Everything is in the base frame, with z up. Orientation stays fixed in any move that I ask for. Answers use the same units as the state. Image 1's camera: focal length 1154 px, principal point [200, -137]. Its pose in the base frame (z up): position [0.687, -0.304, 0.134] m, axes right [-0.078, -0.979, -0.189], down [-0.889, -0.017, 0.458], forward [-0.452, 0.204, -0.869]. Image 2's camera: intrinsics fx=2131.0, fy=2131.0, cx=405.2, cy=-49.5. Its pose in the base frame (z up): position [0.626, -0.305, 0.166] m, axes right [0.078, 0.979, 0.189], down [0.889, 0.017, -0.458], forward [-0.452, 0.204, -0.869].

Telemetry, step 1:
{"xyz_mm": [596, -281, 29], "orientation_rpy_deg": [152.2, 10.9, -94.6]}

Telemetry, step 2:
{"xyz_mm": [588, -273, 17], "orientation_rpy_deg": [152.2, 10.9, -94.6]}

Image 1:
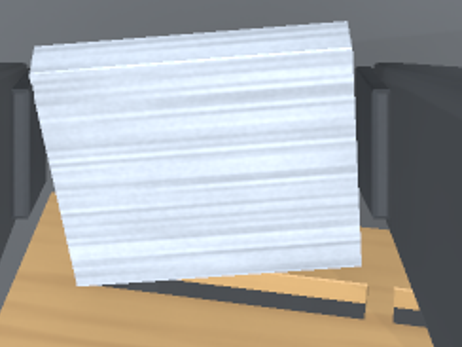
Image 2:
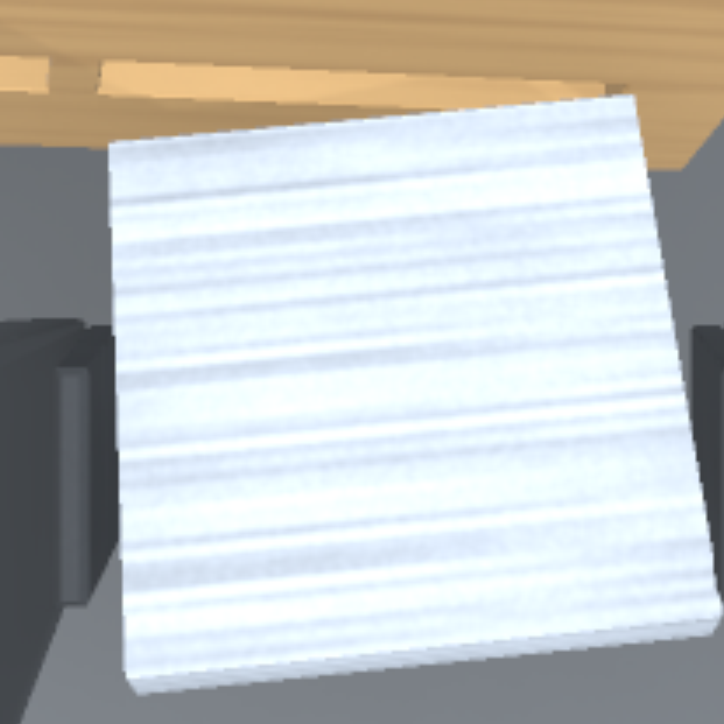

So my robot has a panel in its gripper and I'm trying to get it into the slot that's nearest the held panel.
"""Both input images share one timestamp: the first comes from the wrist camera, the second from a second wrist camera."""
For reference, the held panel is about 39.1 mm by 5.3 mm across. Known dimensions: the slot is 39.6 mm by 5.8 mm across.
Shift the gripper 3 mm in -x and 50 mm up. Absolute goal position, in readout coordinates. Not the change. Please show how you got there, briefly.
Now at [588, -273, 17]
Move by [-3, 0, 50]
x: 588 - 3 = 585
y: -273 + 0 = -273
z: 17 + 50 = 67
Answer: [585, -273, 67]
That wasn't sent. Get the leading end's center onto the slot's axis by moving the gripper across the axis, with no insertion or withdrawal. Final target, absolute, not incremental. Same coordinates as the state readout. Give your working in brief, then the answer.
Now at [588, -273, 17]
Move by [0, -1, 1]
x: 588 + 0 = 588
y: -273 - 1 = -274
z: 17 + 1 = 18
Answer: [588, -274, 18]
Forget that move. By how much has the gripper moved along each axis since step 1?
[-8, 8, -12]
